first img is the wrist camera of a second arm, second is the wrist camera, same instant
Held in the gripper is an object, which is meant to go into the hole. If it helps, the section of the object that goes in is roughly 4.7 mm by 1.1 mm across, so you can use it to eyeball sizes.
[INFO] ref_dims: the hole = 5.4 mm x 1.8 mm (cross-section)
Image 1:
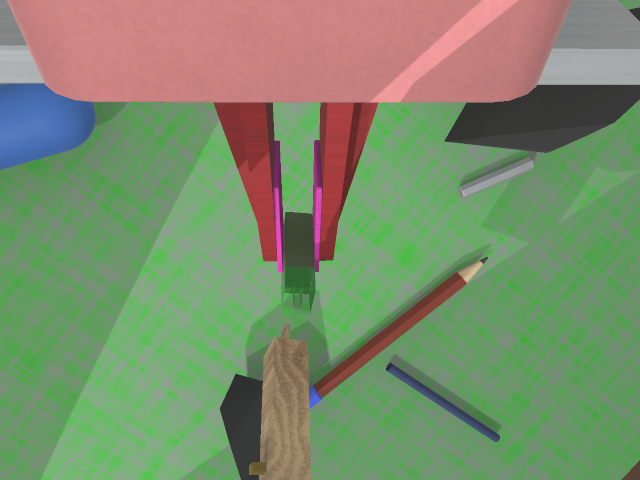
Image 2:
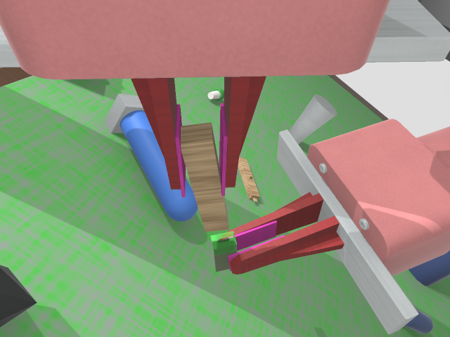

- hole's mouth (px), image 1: (297, 301)
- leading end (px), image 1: (285, 328)
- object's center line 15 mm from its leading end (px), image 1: (284, 395)
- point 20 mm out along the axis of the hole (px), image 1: (299, 384)
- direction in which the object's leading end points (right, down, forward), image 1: [-0.03, -0.79, 0.61]
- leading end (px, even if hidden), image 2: (218, 228)
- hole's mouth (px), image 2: (223, 240)
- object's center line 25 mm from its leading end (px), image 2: (210, 196)
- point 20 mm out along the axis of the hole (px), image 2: (222, 215)
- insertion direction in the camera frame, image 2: [0.02, 0.65, 0.76]
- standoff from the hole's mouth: 6.2 mm
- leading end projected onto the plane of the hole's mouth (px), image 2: (218, 235)
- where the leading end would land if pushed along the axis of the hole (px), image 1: (285, 305)
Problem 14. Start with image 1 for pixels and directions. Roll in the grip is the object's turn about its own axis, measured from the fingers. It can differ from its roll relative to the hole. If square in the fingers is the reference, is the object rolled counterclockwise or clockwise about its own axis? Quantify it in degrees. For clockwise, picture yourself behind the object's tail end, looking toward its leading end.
0 deg
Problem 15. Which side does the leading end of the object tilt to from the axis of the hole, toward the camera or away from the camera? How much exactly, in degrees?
toward, 5 deg
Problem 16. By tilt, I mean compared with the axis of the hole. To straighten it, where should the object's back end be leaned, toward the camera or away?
It should be leaned toward the camera.
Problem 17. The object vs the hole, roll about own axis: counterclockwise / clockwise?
clockwise
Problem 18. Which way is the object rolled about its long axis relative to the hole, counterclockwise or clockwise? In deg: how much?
clockwise, 9 deg
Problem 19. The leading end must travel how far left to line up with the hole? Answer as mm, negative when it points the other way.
-2.8
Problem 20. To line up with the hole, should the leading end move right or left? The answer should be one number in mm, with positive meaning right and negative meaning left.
2.8
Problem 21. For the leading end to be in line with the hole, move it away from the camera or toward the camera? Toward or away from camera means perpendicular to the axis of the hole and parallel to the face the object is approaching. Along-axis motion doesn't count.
toward
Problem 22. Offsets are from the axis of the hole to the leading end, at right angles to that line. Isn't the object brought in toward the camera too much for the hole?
No
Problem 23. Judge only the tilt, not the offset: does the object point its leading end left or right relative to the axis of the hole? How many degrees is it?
0 deg
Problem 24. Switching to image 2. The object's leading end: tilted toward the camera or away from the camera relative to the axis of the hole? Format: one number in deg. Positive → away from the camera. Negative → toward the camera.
1
